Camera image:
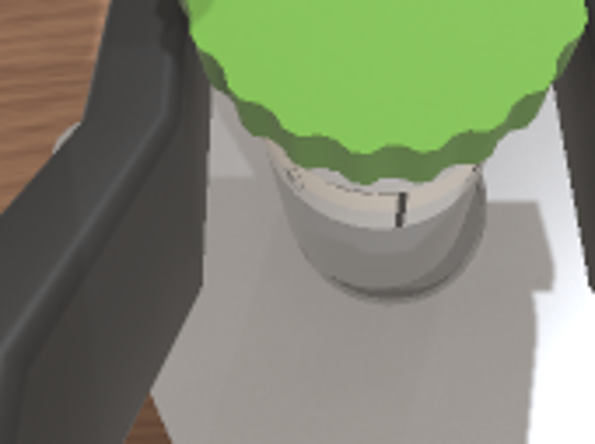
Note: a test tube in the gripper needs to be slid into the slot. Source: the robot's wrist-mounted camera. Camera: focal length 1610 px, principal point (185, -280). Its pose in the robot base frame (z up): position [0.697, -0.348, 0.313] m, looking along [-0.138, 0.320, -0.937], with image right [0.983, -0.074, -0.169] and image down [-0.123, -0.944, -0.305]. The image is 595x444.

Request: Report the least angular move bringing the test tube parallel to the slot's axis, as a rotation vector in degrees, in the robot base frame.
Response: [7, -4, 0]

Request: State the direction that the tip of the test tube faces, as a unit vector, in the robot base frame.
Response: [-0.08, -0.12, -0.99]

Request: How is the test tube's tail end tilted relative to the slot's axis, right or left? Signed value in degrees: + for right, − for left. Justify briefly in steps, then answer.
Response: Tip at (373, 194)
50 mm back along its center line: (375, 126)
If it were straight, that would be at (348, 182)
The difference has a component of 28.9 px right
At about 8.48 px/mm, that's 28.9 / 8.48 = 3.4 mm
Its tail end leans asin(3.4 / 50) = 4° that way, so its tip points left
So: 4

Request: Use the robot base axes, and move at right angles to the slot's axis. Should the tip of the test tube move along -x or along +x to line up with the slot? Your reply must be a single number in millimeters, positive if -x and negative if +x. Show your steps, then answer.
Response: Move right ≈ 1.4 mm, along [1.00, -0.07, 0.00]
Move down in the image ≈ 0.6 mm, along [-0.07, -1.00, 0.00]
x: 1.4 × 1.0 + 0.6 × -0.07 = 1.4 mm
So: -1.4

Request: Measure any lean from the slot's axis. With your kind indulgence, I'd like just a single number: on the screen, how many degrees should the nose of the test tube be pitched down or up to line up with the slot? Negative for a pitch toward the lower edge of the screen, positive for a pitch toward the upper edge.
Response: +7°

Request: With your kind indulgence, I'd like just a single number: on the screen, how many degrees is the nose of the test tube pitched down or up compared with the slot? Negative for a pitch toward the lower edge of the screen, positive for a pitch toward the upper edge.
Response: -7°

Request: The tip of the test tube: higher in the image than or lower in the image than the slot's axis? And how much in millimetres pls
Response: Higher, 0.6 mm

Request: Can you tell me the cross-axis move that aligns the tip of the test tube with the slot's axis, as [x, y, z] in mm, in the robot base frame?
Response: [1.4, -0.7, 0.0]
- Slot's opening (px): (386, 200)
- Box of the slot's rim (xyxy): [293, 104, 480, 299]
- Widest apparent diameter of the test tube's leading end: 168 px
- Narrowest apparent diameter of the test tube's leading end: 161 px
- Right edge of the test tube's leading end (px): (455, 194)

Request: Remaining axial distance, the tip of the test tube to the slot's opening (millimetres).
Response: Can't tell exactly when looking along the axis: about 0 to 24 mm. A side view would settle it.
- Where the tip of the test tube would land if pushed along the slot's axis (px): (376, 195)
